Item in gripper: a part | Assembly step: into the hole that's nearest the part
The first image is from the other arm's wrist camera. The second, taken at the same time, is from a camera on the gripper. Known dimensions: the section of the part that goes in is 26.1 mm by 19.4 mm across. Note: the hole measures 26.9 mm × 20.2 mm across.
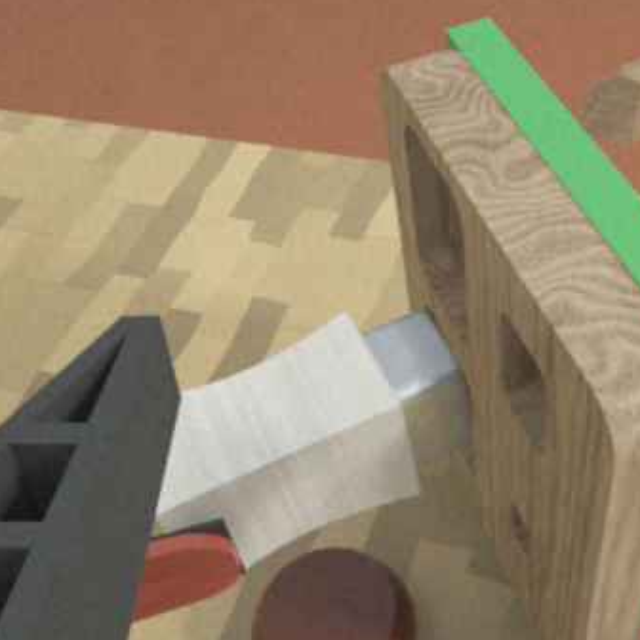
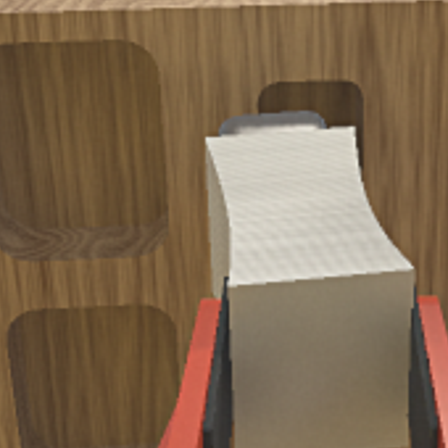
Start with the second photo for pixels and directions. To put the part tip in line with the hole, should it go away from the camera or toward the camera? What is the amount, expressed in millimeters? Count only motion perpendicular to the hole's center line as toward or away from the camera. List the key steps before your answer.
The second photo: leading end at [272, 174], hole at [311, 145]
The first photo: leading end at [447, 376], hole at [521, 386]
Let g be the gap along the axis, d the offset away from the second photo's camera, and s the offset to the right in the second photo
s ≈ -7.9 mm
In the second photo it looks 4.0 mm out along the axis: 0.42 g + 0.91 d + 0.04 s = 4.0
In the first photo it looks 12.9 mm out along the axis: 0.97 g + 0.2 d - 0.17 s = 12.9
Solving: g = 12.1 mm, d = -0.8 mm
=> 0.8 mm away

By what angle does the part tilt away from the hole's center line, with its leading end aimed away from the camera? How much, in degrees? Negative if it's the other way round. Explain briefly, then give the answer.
If it were straight, the part would be seen about 26° from end-on
It's seen about 29° from end-on
Its tail end leans 29 - 26 = 3° away from the camera, so its leading end points toward the camera
=> -3

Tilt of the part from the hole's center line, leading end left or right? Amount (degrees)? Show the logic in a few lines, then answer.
Leading end at [272, 174]
50 mm back along its center line: [314, 336]
If it were straight, that would be at [286, 327]
The difference has a component of 26.3 px right
At about 6.96 px/mm, that's 26.3 / 6.96 = 3.8 mm
Its tail end leans asin(3.8 / 50) = 4° that way, so its leading end points left
=> 4° left
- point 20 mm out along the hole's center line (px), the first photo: [424, 420]
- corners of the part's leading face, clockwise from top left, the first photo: [420, 303], [464, 370], [473, 445], [434, 382]
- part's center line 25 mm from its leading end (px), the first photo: [330, 429]
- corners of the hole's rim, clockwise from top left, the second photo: [256, 82], [363, 79], [362, 205], [260, 209]
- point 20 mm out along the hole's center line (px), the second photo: [319, 192]
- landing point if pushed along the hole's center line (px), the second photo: [269, 147]
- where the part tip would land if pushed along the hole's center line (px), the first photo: [505, 356]

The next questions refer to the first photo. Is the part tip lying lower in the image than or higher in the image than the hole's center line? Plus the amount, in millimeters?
6.5 mm higher

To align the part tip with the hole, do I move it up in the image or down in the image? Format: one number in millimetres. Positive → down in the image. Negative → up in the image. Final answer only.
6.5
